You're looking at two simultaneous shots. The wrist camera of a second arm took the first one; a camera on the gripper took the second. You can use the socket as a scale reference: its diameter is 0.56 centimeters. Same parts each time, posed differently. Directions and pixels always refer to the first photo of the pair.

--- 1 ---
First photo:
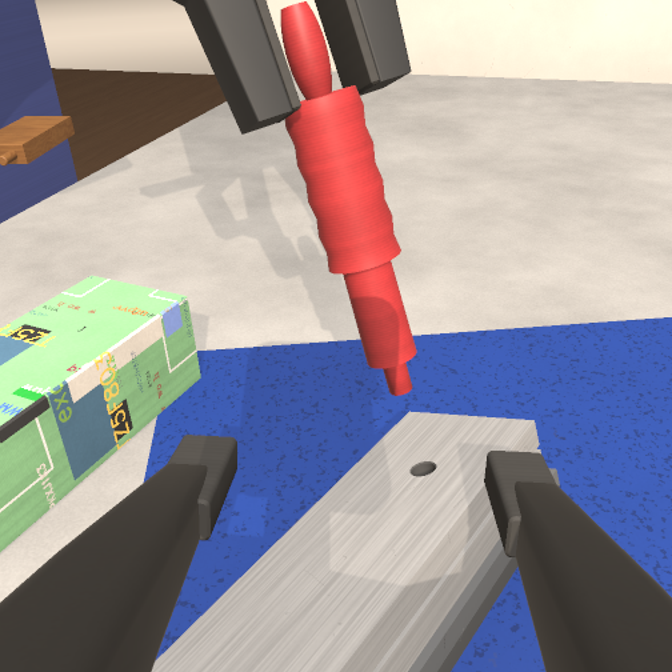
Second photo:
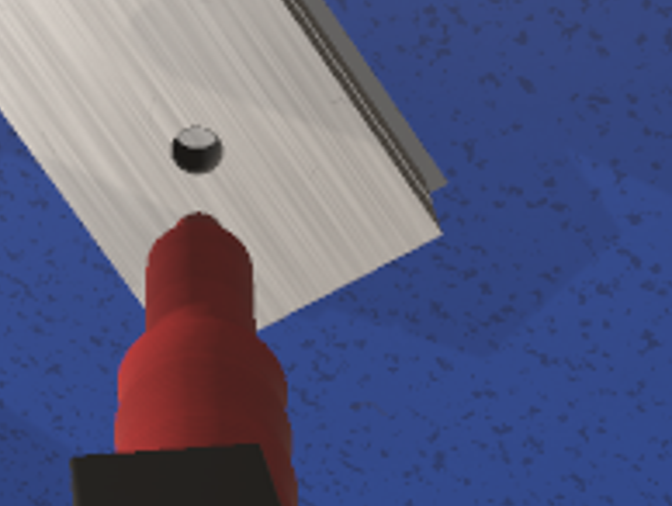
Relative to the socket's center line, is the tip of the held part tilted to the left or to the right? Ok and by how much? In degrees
0 degrees
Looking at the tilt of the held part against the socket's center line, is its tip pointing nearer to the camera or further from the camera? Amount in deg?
0 degrees
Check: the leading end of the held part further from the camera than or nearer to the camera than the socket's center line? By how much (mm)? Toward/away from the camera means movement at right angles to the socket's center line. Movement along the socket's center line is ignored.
0.0 mm
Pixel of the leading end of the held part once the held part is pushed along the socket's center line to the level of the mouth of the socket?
(423, 468)
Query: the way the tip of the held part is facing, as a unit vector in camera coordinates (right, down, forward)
[0.28, 0.88, 0.39]

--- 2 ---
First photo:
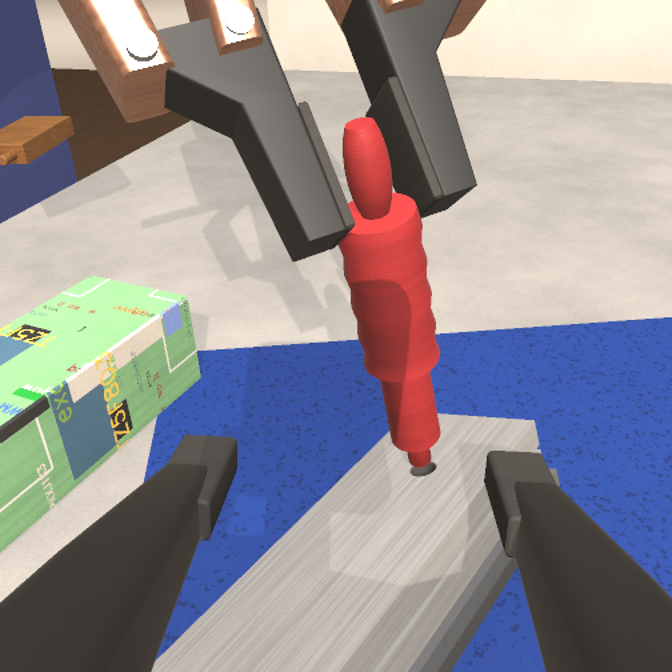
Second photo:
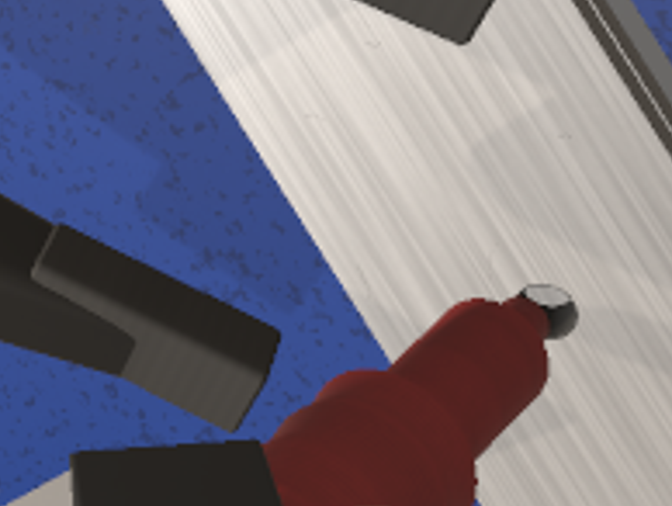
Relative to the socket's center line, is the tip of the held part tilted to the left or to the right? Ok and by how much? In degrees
left, 4 degrees
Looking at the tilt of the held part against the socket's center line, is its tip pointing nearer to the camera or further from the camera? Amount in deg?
further, 17 degrees
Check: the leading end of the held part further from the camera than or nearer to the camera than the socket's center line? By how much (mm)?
nearer, 1.8 mm
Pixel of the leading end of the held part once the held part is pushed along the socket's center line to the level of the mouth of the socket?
(423, 472)
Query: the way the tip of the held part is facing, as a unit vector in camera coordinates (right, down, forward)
[0.19, 0.74, 0.64]

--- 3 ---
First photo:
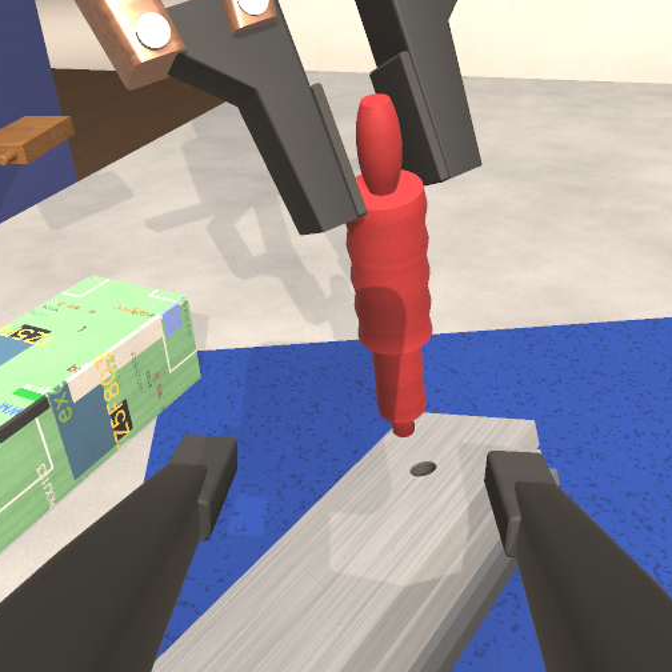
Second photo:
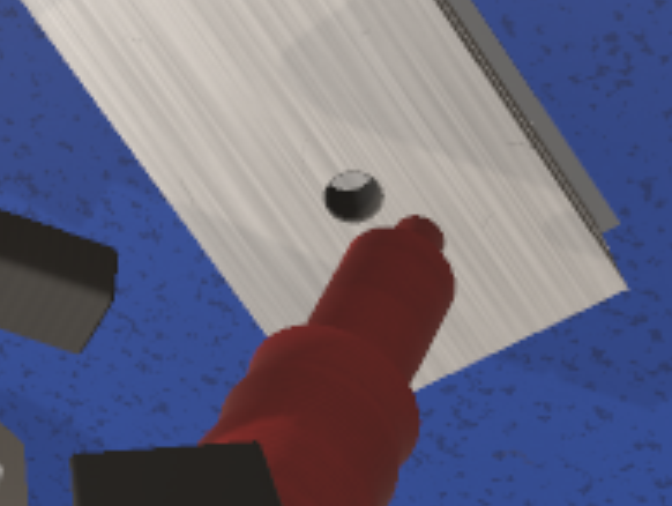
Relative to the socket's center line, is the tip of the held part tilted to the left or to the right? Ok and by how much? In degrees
left, 7 degrees
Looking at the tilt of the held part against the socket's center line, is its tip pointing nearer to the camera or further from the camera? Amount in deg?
further, 21 degrees
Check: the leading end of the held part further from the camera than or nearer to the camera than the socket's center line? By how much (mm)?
further, 5.3 mm
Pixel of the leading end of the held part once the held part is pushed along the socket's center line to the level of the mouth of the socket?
(412, 459)
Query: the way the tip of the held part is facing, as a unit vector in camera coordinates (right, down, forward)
[0.11, 0.72, 0.69]

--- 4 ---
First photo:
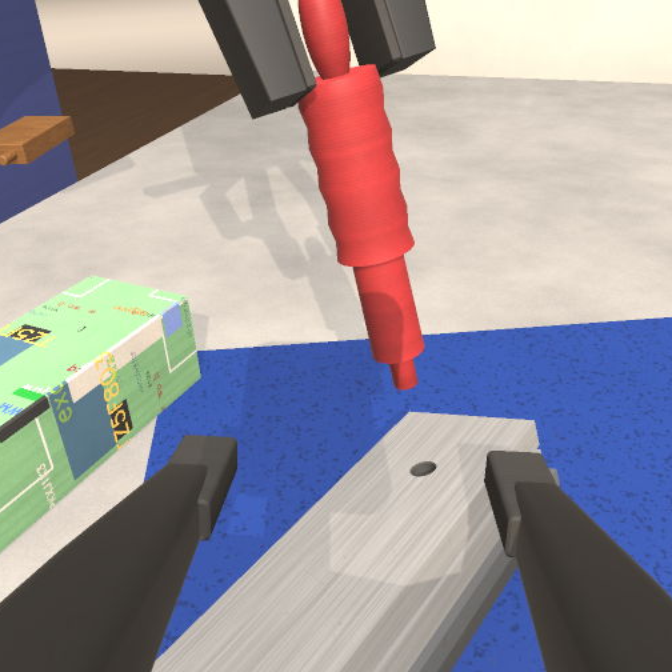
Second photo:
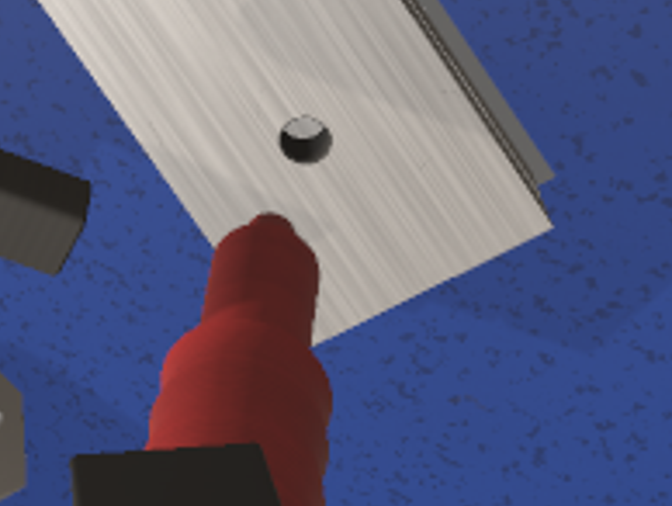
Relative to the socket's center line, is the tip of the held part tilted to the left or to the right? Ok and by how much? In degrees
left, 2 degrees
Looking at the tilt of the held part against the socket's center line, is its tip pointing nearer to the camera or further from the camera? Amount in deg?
further, 5 degrees
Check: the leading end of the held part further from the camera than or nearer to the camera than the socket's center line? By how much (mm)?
nearer, 4.1 mm
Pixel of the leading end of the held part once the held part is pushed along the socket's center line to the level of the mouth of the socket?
(431, 476)
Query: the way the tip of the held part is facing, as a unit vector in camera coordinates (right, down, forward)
[0.23, 0.85, 0.47]
